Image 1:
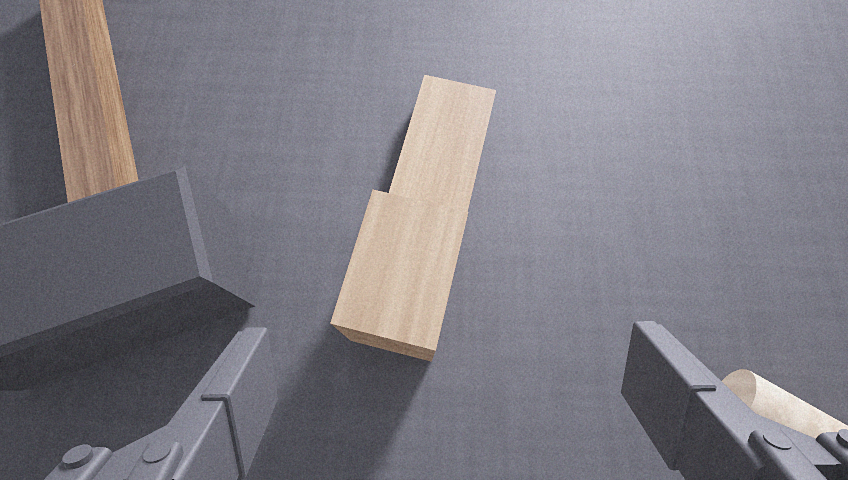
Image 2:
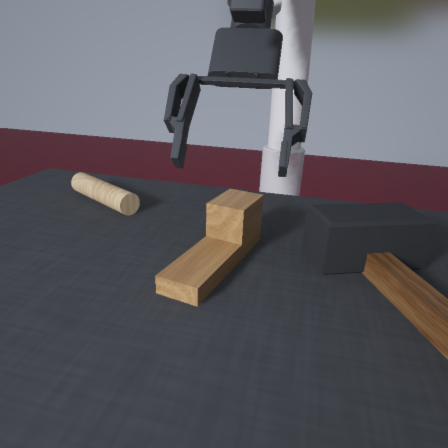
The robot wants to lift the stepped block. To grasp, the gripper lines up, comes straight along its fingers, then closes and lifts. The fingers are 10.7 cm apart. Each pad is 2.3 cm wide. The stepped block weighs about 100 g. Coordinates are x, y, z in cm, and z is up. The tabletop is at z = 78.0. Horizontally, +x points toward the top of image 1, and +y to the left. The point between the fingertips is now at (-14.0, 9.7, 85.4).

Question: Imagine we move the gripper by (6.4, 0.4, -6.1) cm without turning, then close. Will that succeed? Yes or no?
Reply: Yes
